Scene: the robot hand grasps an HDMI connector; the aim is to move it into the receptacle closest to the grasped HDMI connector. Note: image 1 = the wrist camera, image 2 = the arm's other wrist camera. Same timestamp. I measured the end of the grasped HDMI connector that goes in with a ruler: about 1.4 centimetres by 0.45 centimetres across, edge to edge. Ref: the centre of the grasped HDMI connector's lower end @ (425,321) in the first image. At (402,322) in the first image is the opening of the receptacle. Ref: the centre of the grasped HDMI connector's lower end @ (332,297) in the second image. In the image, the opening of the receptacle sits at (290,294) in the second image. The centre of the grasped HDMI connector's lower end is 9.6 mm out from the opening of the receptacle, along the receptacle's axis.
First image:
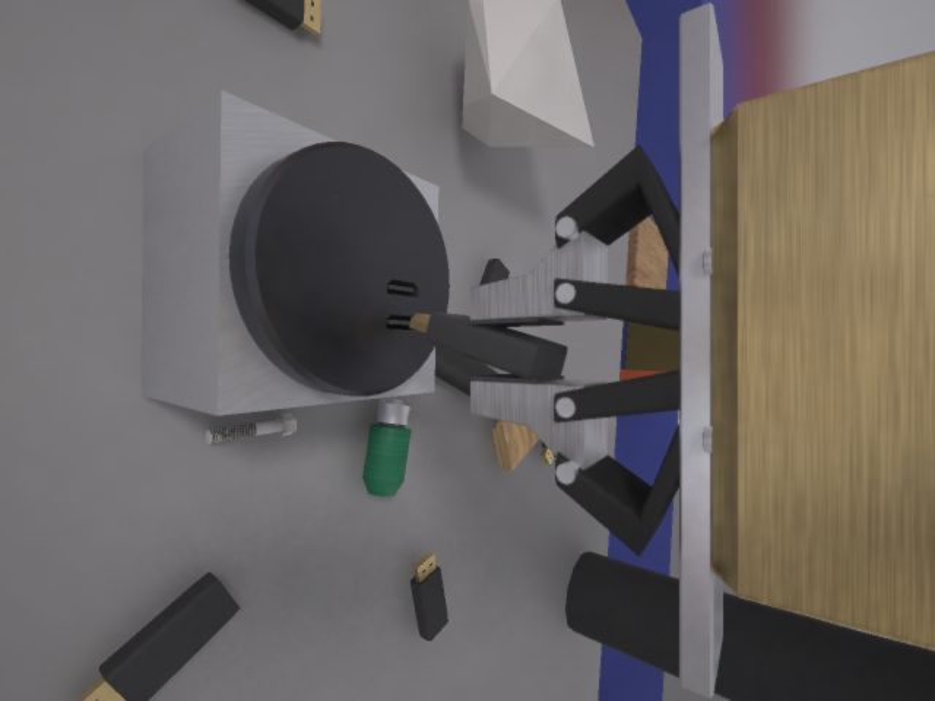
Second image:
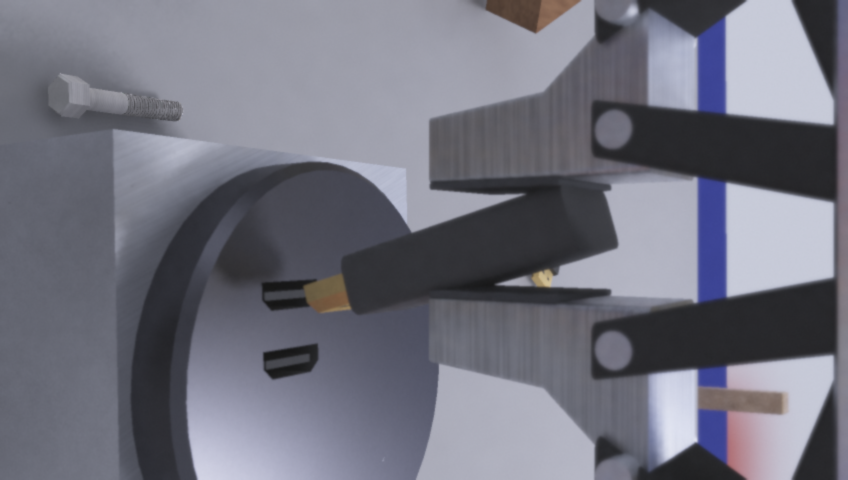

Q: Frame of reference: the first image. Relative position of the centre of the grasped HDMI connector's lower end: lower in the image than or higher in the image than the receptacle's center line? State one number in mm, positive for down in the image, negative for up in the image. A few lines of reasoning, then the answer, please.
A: Leading end at (425,321), receptacle at (402,322)
Gap along the axis ≈ 9.6 mm
Pushed straight in, it lands at (404,321)
Its miss has a component of 0.9 px up in the image
Scale that way ≈ 3.02 px/mm
Offset = 0.9 / 3.02 = 0.3 mm
=> -0.3

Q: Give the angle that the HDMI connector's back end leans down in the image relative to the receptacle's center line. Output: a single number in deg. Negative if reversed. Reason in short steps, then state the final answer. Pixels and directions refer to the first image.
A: Leading end at (425,321)
30 mm back along its center line: (501,346)
If it were straight, that would be at (504,319)
The difference has a component of 26.6 px down in the image
At about 3.59 px/mm, that's 26.6 / 3.59 = 7.4 mm
Its back end leans asin(7.4 / 30) = 14° that way, so its leading end points up in the image
=> 14

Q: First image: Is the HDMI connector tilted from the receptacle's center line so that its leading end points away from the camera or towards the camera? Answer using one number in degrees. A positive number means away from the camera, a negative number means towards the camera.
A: 1

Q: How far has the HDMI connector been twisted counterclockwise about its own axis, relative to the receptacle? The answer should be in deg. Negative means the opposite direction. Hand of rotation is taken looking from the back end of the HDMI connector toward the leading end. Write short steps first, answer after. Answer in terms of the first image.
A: Across its leading end, its midline runs from (424,327) to (427,314)
Matched to the receptacle, that would run from (424,327) to (427,314)
So it's rolled about 0°
=> 0

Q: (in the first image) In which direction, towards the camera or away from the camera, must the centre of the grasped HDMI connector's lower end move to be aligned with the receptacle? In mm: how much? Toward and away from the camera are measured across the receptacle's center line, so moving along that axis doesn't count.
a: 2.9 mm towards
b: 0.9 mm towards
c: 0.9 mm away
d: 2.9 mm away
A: b
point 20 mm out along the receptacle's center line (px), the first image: (448,321)
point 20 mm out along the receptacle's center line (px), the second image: (389,295)
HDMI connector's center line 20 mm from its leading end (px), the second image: (434,265)
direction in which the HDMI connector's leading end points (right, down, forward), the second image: [-0.82, 0.27, 0.50]
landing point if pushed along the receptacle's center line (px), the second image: (287,297)
